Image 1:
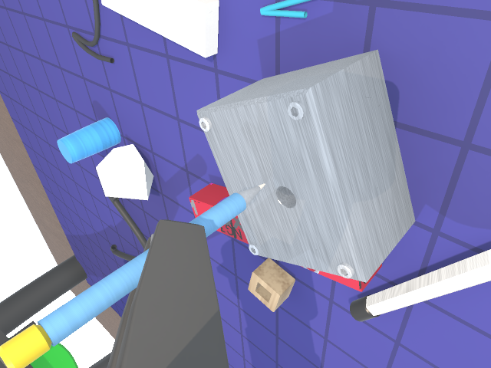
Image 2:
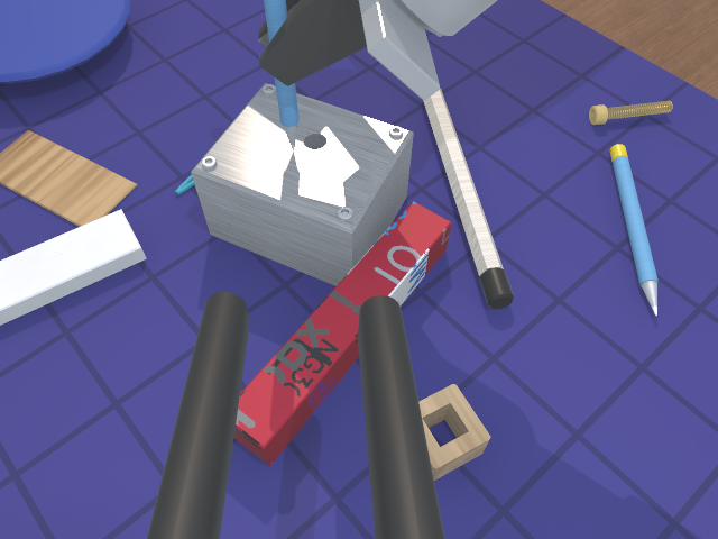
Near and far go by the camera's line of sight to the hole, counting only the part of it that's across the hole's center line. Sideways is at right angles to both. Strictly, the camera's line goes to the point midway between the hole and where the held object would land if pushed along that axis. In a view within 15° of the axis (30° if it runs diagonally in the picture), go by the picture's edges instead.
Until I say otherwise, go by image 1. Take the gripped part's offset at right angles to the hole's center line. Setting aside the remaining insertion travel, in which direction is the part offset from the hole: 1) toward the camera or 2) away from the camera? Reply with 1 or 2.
2
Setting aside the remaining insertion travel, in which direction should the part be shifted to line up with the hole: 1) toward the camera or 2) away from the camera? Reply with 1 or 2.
1
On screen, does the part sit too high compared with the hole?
Yes
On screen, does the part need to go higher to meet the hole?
No
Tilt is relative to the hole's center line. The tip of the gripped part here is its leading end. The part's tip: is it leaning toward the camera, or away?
away
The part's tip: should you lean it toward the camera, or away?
toward
